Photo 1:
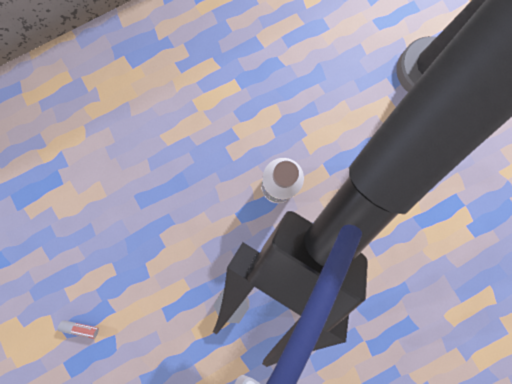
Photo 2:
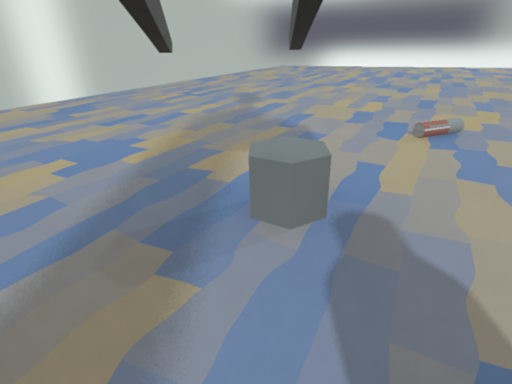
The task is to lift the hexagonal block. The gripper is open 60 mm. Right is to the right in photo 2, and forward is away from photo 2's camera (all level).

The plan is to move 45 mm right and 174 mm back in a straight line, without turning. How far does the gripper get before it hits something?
About 120 mm
